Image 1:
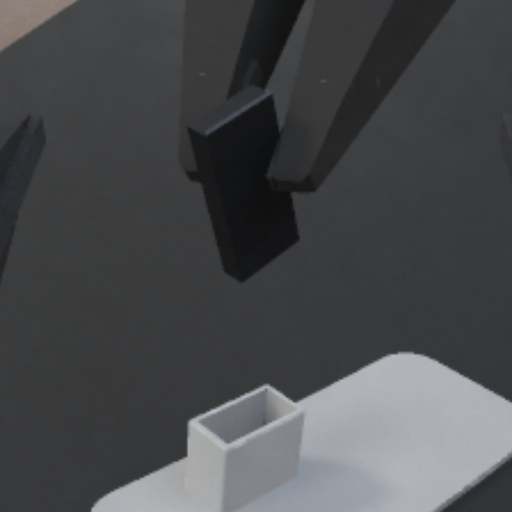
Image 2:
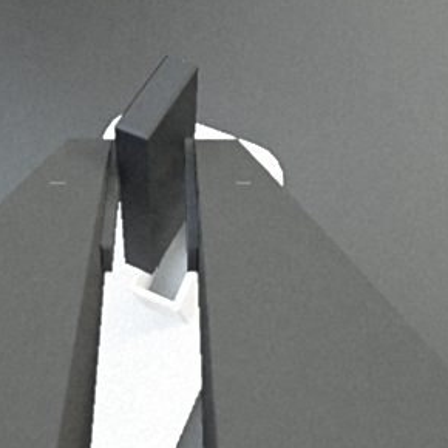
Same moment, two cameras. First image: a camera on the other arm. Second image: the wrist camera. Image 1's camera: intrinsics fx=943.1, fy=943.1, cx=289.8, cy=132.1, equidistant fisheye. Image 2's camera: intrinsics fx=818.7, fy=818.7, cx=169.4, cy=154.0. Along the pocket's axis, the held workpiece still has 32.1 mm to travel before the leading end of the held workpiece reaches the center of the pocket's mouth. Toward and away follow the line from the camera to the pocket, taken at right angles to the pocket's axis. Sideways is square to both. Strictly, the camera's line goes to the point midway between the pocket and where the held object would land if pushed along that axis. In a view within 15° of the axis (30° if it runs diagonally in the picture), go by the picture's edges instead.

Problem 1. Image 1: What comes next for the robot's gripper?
Tilt the held workpiece's top 14° to the right and 15° further from the camera, pivoting on its tip. Shift the held workpiece 6.1 mm nearer to the camera. Then push it straight in.

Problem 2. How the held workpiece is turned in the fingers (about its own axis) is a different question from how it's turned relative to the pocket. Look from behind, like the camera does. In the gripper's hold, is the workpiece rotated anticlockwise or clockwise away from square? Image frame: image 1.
It's rotated clockwise by 27 degrees.

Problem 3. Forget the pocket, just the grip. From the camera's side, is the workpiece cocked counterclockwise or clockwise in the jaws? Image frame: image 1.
clockwise
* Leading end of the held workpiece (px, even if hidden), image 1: (262,257)
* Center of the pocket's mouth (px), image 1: (248,415)
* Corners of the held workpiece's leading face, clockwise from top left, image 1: (228,273), (282,233), (296,242), (242,282)
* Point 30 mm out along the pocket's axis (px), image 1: (261,283)
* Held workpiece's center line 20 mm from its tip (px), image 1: (243,172)
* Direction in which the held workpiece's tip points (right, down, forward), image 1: [0.14, 0.81, 0.56]
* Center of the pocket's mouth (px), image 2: (173,251)
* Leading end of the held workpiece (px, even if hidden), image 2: (159,236)
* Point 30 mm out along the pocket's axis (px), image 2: (148,207)
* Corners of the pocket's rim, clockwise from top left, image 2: (172,202), (211,218), (174,302), (134,285)
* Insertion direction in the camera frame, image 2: [0.14, 0.35, 0.92]
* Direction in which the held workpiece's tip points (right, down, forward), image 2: [0.00, 0.64, 0.77]
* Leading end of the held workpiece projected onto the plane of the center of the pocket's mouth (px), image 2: (184,278)
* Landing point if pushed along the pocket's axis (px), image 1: (248,397)

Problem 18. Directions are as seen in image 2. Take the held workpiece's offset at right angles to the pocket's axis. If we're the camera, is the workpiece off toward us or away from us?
toward us

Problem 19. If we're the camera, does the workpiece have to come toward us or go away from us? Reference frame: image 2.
away from us
